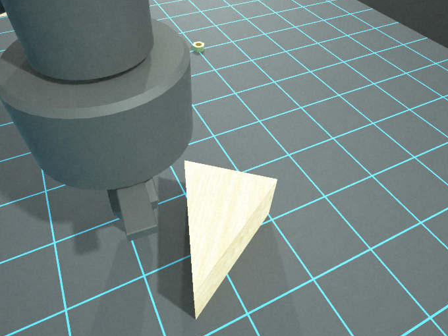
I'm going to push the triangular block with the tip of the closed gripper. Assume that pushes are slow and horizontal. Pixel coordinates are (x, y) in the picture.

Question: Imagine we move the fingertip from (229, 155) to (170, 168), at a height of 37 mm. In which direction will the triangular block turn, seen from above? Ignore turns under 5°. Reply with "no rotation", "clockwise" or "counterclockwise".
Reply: counterclockwise

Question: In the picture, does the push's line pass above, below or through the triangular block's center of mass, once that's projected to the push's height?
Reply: Above it

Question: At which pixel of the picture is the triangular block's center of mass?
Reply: (219, 221)

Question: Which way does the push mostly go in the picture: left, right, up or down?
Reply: left
